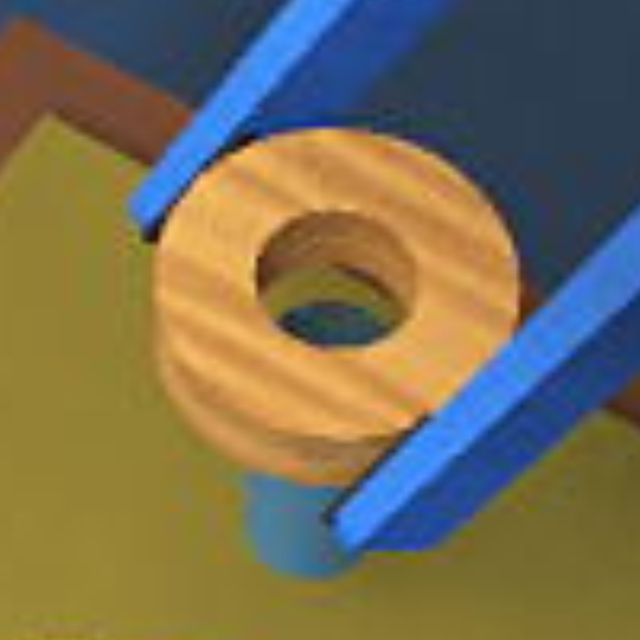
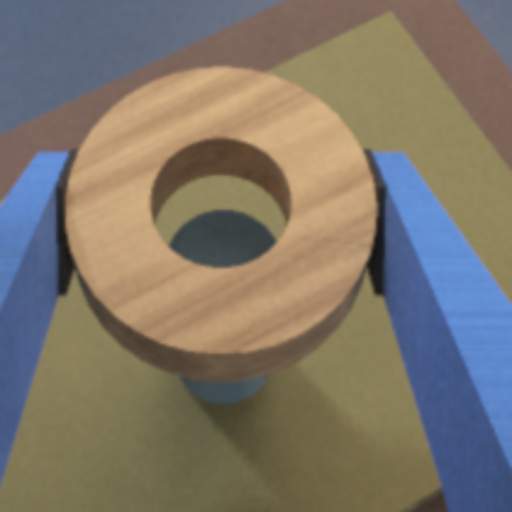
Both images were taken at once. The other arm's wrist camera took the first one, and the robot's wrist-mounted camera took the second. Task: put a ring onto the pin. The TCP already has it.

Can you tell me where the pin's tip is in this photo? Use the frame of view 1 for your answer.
[331, 353]
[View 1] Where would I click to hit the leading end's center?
[330, 332]
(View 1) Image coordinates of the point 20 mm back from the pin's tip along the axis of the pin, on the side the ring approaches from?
[346, 233]
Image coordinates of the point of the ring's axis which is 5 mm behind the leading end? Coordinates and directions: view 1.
[334, 302]
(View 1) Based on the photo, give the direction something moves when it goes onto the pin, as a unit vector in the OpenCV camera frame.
[0.00, 0.54, 0.84]
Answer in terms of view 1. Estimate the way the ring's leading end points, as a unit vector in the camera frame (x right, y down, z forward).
[0.00, 0.54, 0.84]
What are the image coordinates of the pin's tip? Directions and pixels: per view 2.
[223, 258]
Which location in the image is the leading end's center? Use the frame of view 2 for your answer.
[220, 236]
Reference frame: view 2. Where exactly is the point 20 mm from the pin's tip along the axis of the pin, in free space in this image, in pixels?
[224, 179]
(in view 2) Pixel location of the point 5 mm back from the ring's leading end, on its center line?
[220, 217]
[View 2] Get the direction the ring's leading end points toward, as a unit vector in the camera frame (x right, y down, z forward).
[0.00, 0.56, 0.83]
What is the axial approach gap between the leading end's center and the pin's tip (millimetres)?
4.7 mm
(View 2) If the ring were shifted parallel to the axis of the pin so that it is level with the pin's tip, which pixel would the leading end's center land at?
[220, 253]
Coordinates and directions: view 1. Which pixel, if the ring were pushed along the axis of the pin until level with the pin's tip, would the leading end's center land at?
[327, 359]
